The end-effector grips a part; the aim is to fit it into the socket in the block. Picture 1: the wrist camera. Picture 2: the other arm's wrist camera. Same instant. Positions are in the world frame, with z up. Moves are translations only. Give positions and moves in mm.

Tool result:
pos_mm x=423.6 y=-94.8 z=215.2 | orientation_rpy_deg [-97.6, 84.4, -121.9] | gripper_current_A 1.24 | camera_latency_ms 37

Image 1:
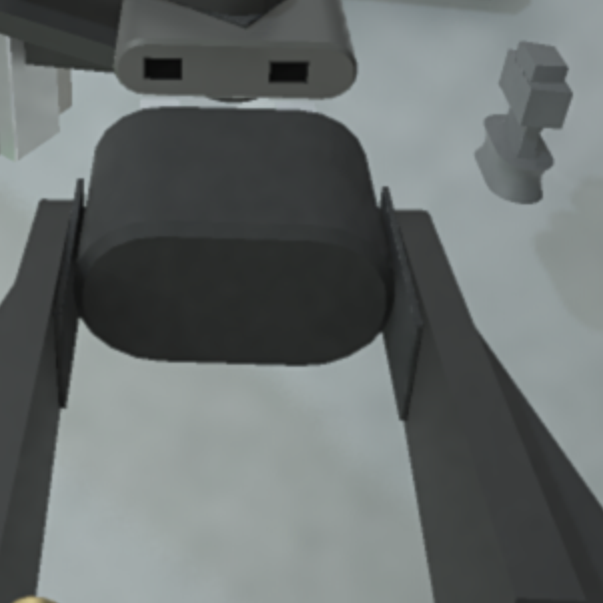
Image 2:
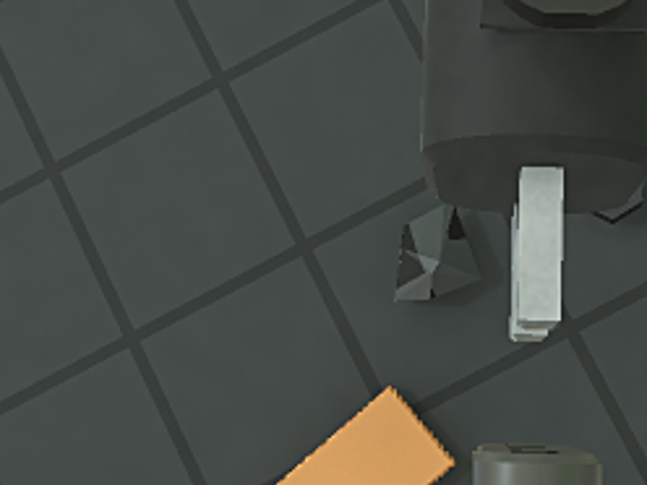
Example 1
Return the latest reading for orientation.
[-97.6, 84.4, -121.9]
